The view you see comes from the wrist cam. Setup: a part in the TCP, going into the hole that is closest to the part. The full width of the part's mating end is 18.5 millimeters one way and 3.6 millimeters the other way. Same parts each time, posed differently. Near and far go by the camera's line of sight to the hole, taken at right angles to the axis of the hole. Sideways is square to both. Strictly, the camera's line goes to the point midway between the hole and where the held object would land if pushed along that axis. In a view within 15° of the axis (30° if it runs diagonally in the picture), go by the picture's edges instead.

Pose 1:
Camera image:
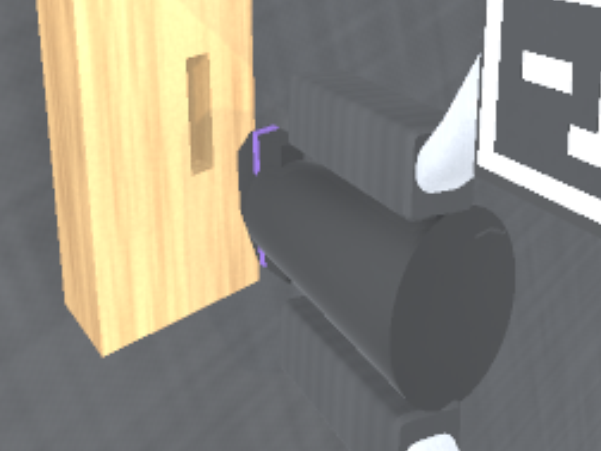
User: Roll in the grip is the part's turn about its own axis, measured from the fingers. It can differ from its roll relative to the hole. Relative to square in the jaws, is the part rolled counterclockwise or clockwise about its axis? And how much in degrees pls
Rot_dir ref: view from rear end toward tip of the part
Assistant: counterclockwise, 6 degrees

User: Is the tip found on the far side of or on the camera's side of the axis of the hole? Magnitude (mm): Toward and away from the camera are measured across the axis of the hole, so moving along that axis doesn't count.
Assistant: far side, 4.2 mm

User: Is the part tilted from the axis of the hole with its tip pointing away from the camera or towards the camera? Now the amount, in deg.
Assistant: away, 3 degrees

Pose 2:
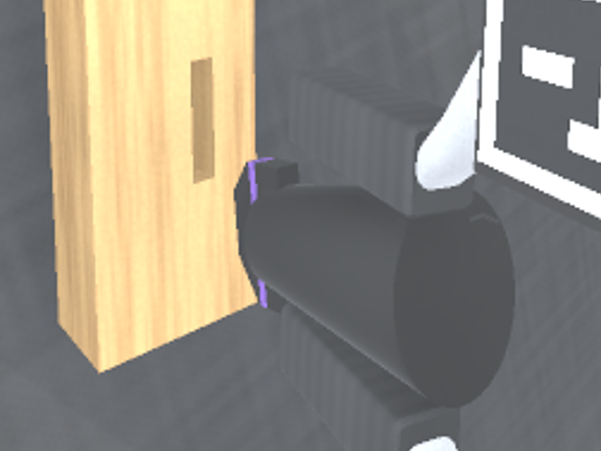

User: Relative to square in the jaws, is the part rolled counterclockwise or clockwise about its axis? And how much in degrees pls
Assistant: 0 degrees

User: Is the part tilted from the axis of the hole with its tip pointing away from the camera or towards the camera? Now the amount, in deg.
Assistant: away, 6 degrees

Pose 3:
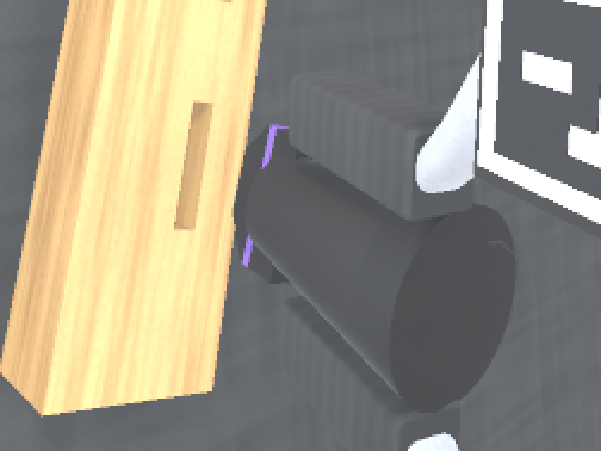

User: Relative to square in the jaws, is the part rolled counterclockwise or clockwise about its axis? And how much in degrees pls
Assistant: clockwise, 13 degrees

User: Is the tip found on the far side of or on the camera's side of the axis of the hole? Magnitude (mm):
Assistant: 0.0 mm

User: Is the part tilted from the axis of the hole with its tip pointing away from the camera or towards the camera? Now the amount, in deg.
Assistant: away, 2 degrees

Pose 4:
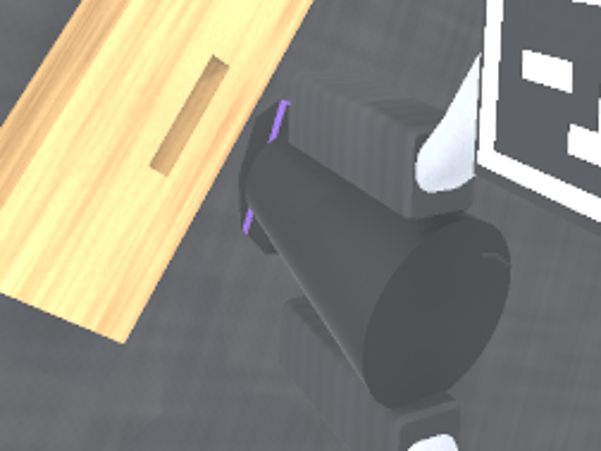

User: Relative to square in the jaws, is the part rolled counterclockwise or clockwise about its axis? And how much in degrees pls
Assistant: clockwise, 11 degrees

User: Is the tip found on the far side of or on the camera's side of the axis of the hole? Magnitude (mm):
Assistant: far side, 4.1 mm

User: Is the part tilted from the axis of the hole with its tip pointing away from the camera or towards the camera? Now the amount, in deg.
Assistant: 0 degrees

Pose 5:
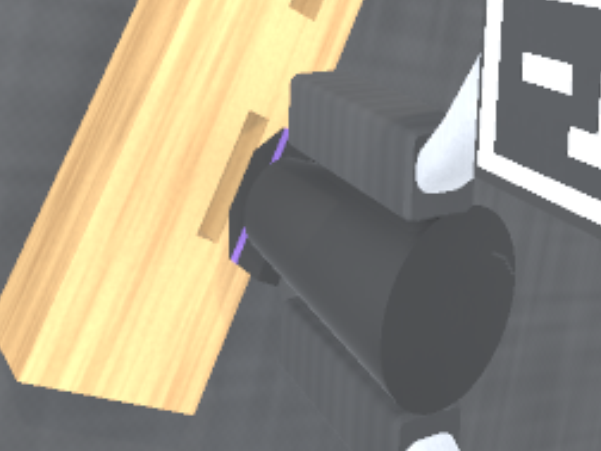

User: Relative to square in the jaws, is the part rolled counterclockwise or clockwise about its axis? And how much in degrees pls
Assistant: clockwise, 27 degrees

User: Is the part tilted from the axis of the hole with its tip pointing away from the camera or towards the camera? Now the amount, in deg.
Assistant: 0 degrees

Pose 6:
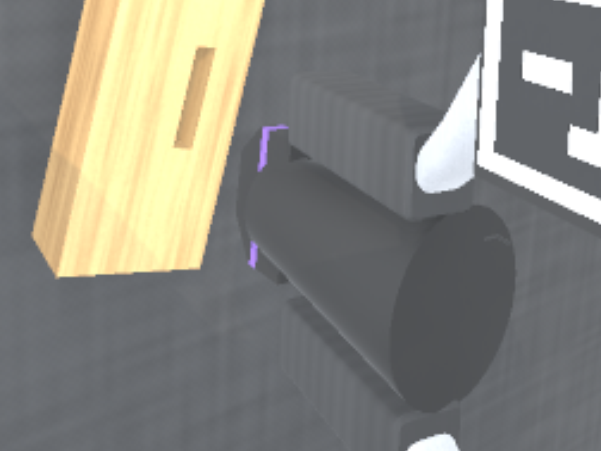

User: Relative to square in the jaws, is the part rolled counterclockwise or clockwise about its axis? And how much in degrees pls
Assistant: clockwise, 5 degrees

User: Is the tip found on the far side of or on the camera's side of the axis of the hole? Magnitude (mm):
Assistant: camera's side, 6.2 mm
